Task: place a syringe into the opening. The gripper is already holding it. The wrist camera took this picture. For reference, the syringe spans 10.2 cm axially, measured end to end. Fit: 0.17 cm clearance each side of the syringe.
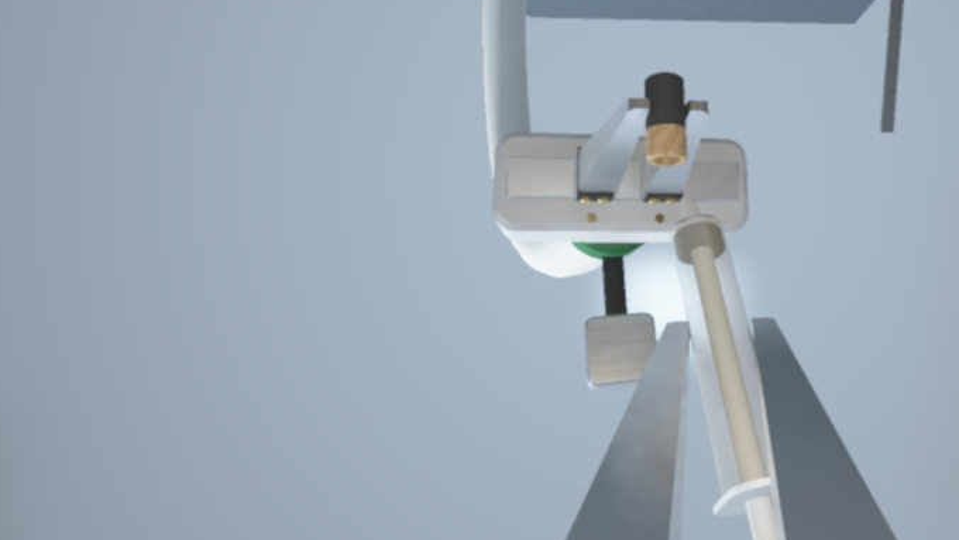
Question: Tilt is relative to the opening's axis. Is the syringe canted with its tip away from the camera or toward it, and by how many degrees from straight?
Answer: Tip away from the camera, 19.2°

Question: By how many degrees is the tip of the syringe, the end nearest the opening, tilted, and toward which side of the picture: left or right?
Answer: 8.4° to the left

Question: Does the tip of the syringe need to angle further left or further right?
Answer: Further right

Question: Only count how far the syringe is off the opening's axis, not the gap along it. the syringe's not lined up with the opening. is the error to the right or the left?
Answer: to the right

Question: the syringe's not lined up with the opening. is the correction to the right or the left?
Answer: to the left

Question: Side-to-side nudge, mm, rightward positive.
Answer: -6.4 mm
